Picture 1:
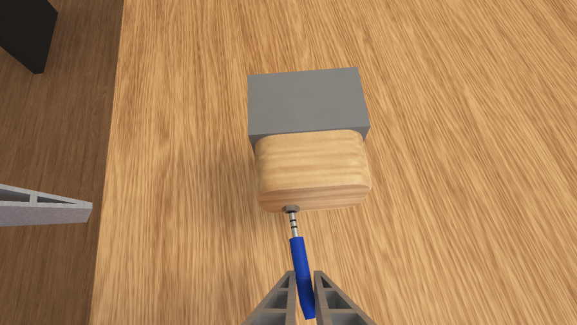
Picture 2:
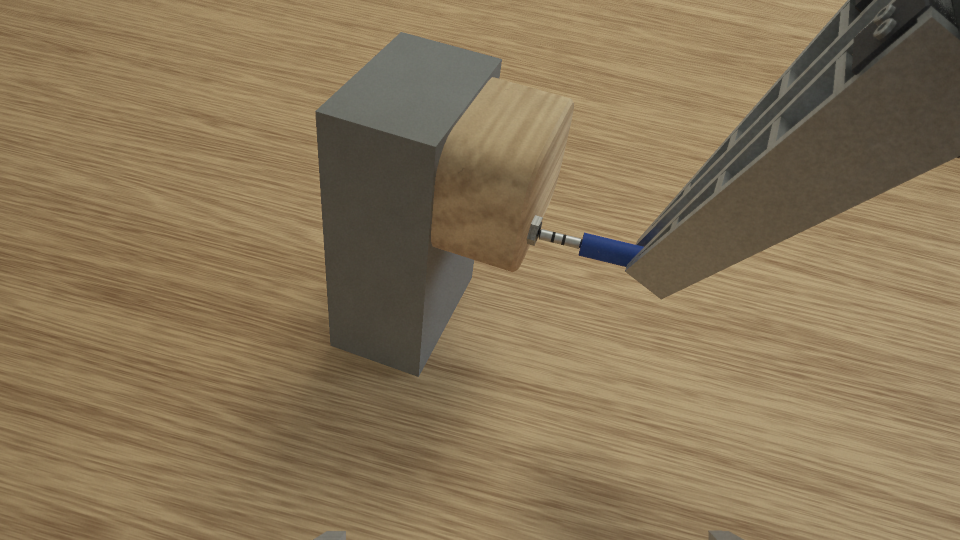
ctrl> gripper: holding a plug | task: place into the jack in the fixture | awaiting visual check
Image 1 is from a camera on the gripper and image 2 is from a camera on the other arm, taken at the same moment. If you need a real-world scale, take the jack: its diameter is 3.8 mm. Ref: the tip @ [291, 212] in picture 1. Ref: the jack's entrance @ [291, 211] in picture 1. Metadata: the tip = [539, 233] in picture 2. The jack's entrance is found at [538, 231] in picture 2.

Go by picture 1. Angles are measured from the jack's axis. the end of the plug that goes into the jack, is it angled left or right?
left
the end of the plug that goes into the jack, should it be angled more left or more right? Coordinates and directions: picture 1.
right
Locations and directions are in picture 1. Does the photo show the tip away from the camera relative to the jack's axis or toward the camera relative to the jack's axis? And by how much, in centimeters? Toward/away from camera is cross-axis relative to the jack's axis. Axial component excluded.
Away, 0.10 cm
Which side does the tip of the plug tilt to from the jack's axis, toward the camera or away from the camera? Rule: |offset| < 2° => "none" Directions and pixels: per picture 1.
none
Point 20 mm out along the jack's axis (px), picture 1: [293, 249]
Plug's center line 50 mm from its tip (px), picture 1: [309, 313]
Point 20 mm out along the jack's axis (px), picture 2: [598, 250]
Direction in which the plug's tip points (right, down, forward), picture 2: [-0.97, -0.24, 0.09]
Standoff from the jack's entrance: 0.03 cm
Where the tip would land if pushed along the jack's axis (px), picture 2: [538, 233]
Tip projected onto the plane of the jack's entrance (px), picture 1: [291, 212]
